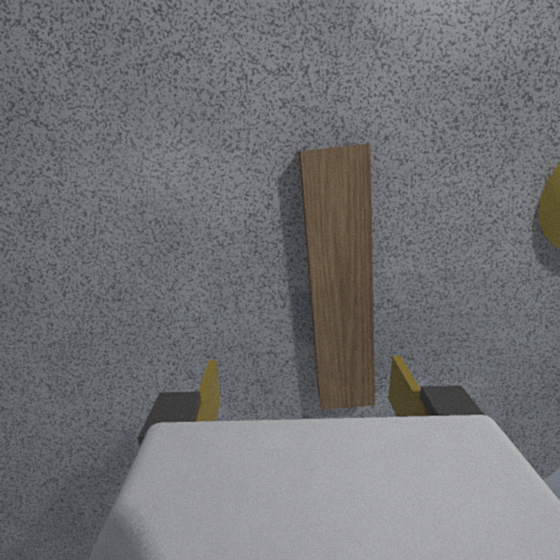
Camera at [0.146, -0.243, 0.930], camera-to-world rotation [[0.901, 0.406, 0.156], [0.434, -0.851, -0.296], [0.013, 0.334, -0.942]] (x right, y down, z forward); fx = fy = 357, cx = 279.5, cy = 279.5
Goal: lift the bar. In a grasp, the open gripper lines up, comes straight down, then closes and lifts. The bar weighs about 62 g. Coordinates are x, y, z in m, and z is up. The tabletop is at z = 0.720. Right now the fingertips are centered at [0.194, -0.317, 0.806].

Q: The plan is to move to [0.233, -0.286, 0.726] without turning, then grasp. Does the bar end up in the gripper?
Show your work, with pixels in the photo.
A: Open fingertips: [317, 286] and [431, 283]
Their height above the table: 0.006 m
Way in: a finger hits the bar at [315, 277].
Answer: No.
